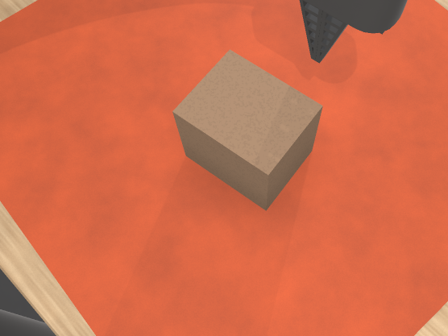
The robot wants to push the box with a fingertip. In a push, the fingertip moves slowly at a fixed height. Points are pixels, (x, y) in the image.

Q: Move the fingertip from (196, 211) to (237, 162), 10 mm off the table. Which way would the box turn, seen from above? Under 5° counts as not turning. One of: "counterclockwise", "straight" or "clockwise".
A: straight
